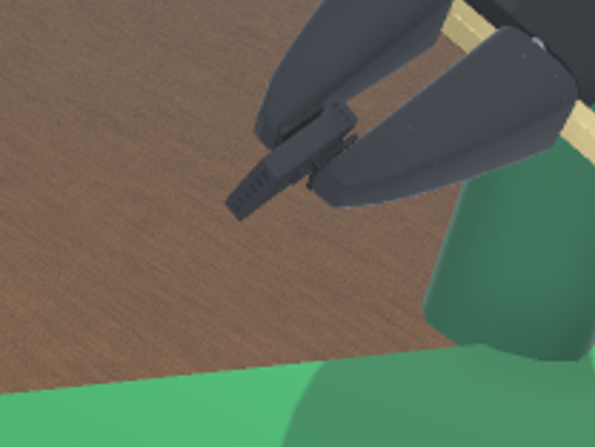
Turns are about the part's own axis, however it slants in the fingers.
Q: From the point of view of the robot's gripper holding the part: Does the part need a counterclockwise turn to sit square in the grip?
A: No
